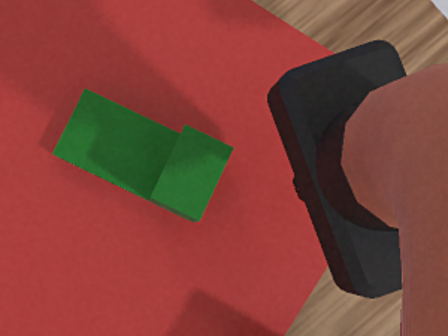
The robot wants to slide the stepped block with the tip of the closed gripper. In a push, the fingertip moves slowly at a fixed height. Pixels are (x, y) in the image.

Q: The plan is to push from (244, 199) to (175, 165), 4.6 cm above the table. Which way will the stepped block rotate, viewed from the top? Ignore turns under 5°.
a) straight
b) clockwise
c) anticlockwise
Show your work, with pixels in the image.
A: In the image, it goes mostly left.
The center of mass is at (165, 165). Projected to the push's height, it's at (167, 161).
The push's line passes through the center of mass.
Pushing left, through the center of mass, slides it with almost no turn.
Answer: a
